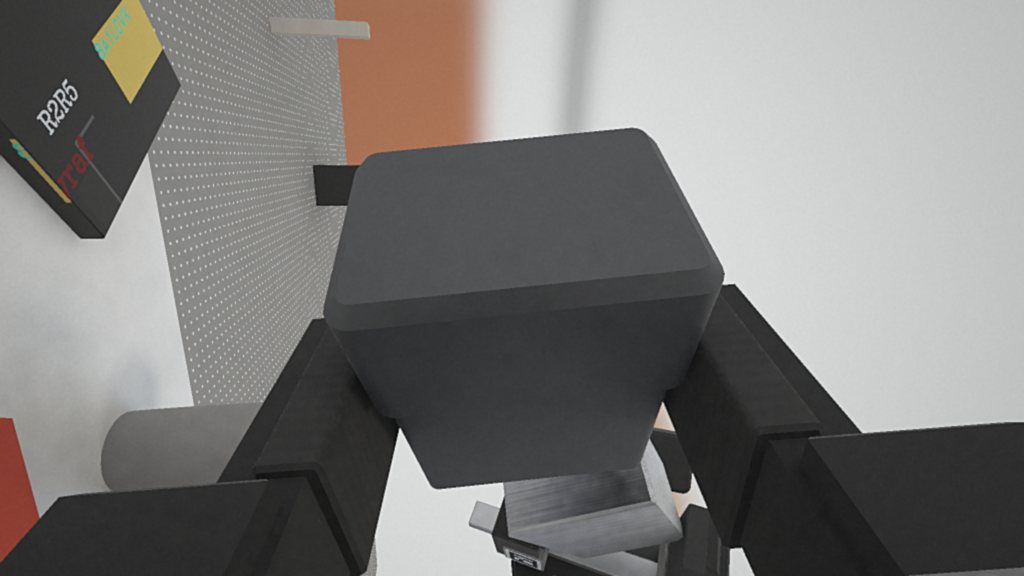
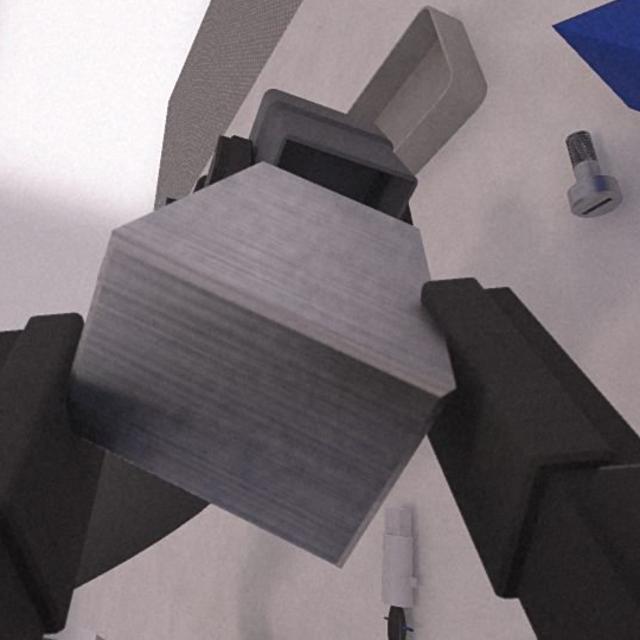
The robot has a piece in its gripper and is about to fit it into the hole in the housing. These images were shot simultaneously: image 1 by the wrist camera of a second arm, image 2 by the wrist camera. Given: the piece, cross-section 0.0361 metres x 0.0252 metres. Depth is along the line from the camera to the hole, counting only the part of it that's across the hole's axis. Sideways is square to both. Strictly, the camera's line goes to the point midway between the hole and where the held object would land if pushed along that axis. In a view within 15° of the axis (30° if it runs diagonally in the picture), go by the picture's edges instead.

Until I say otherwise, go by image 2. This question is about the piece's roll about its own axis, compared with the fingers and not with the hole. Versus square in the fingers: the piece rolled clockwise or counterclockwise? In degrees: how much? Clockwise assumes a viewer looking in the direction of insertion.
26° clockwise
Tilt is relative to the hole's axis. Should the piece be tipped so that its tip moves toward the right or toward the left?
Its tip should move toward the left.
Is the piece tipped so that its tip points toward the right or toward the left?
Its tip points toward the right.
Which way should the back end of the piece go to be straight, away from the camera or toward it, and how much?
Away from the camera, 18 degrees.
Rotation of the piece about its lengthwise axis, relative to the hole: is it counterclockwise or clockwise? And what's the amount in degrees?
1° clockwise
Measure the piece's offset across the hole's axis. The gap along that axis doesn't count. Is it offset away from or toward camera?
Toward
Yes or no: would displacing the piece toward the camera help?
No
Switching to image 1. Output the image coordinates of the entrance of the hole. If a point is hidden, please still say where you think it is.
(528, 408)
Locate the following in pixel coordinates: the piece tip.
(568, 464)
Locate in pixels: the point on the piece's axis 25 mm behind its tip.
(592, 484)
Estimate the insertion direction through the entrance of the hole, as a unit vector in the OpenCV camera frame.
[-0.06, -0.67, -0.74]
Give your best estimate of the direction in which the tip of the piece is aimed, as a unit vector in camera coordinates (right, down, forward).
[-0.37, -0.51, -0.77]
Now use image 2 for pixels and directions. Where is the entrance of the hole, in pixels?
(332, 204)
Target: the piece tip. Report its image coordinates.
(316, 246)
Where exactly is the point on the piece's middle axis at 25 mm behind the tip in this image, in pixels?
(300, 278)
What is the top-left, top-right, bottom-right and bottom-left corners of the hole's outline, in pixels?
(287, 138), (414, 182), (372, 263), (253, 227)
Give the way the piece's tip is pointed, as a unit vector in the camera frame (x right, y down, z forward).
[0.25, -0.32, 0.92]
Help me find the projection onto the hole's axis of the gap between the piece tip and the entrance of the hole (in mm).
29
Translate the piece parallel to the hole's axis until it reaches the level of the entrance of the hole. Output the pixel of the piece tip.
(300, 197)
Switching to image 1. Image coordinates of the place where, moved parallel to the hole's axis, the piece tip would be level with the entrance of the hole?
(573, 407)
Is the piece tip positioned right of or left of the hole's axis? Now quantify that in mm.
9 mm right
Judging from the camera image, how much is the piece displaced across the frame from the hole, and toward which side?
9 mm toward the right
